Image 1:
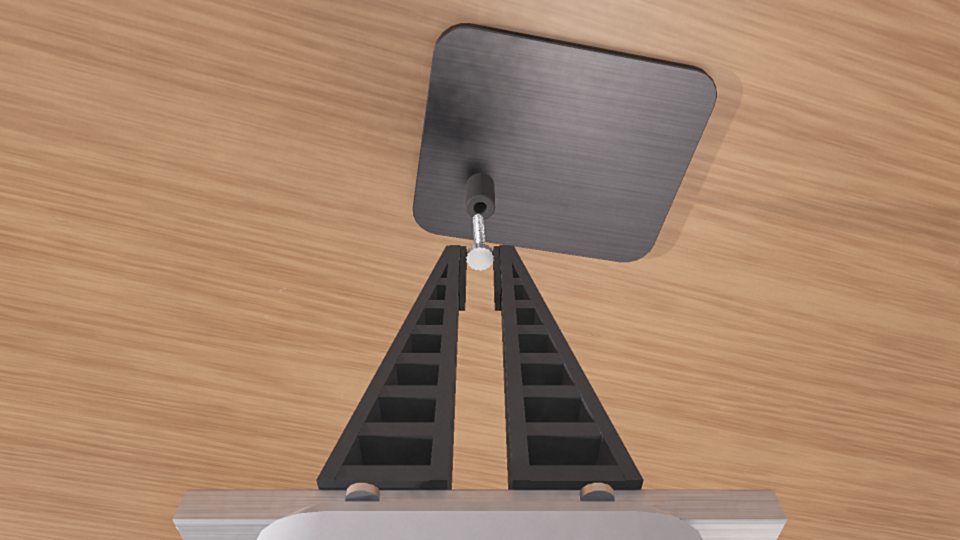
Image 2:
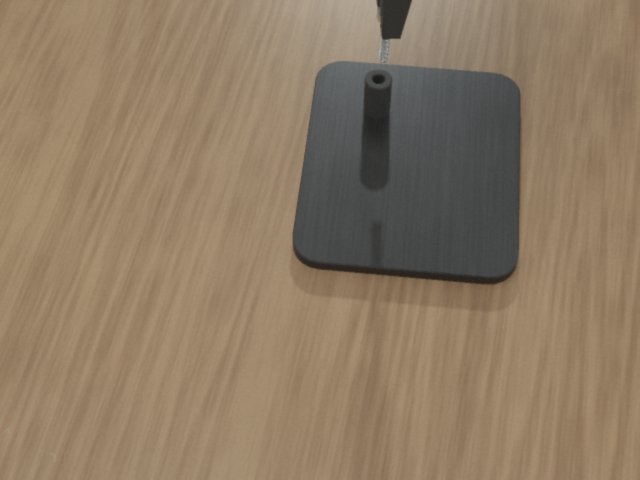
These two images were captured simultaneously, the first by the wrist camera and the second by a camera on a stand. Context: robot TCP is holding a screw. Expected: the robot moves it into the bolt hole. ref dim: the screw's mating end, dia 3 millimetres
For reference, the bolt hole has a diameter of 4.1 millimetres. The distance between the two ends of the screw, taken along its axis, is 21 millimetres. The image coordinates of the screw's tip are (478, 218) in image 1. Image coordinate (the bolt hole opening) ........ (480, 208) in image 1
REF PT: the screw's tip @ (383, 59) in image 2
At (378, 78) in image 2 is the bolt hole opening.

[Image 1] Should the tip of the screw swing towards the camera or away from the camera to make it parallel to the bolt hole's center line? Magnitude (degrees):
1.9° towards

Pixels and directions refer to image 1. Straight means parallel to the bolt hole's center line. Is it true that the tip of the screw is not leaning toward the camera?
Yes

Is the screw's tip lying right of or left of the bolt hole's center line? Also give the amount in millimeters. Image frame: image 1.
0.7 mm left

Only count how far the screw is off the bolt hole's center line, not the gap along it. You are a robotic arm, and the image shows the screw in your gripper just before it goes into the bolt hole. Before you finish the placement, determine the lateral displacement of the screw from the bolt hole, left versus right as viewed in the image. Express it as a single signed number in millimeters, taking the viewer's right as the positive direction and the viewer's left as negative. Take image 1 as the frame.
-0.7 mm

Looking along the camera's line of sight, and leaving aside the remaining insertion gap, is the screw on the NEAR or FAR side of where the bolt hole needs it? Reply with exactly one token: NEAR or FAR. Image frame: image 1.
NEAR

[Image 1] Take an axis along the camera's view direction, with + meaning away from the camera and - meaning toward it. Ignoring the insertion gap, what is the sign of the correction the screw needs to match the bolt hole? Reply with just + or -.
+

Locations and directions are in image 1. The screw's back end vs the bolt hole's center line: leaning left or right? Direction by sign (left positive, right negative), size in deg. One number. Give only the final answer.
-1.6

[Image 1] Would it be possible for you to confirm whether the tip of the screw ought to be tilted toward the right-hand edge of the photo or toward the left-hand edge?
It ought to be tilted toward the right-hand edge.
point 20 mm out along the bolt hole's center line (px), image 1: (480, 245)
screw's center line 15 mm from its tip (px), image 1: (479, 246)
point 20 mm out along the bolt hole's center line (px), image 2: (381, 34)
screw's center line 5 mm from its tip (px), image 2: (384, 48)
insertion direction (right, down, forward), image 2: [0.00, 0.57, 0.82]
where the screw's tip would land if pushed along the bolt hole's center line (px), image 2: (382, 77)
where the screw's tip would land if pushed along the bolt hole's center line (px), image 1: (478, 204)
